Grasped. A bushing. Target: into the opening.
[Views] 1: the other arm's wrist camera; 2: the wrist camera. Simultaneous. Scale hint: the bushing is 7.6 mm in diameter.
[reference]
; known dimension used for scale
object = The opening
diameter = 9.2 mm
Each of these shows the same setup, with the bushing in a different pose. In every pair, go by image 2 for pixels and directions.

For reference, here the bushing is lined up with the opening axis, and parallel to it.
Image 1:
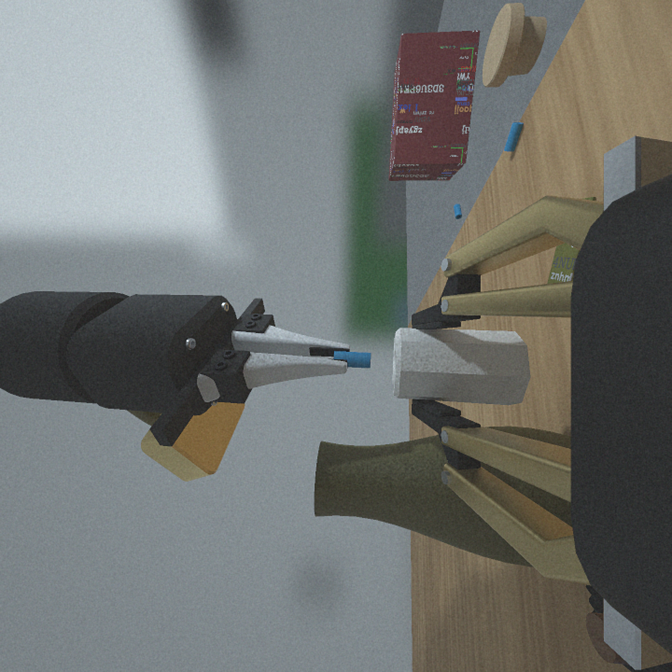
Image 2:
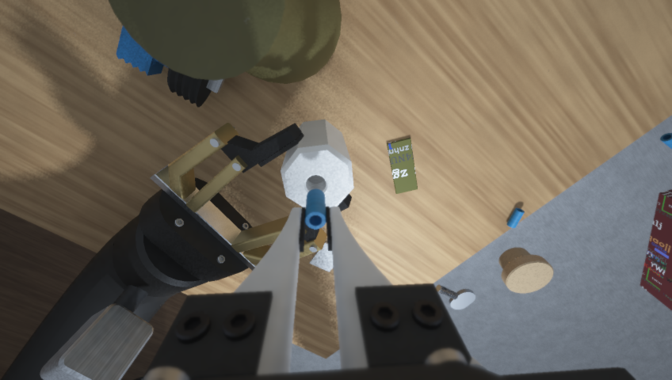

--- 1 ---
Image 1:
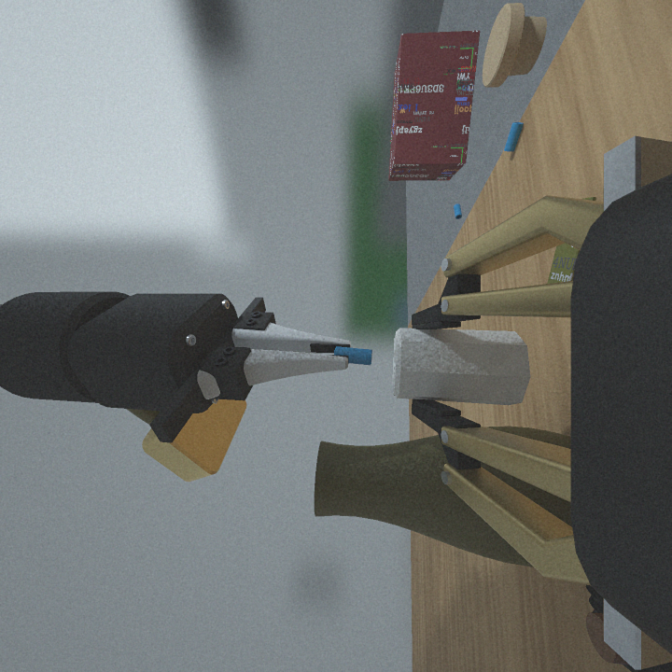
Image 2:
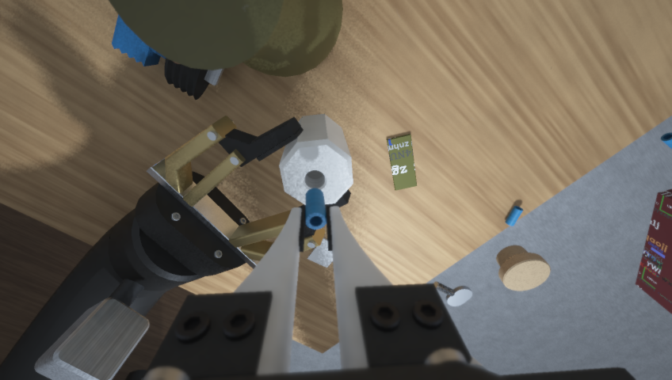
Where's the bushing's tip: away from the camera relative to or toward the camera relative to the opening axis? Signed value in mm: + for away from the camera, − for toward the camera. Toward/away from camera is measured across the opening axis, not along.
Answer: 2
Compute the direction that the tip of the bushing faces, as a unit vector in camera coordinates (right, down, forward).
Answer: [-0.10, -0.48, 0.87]
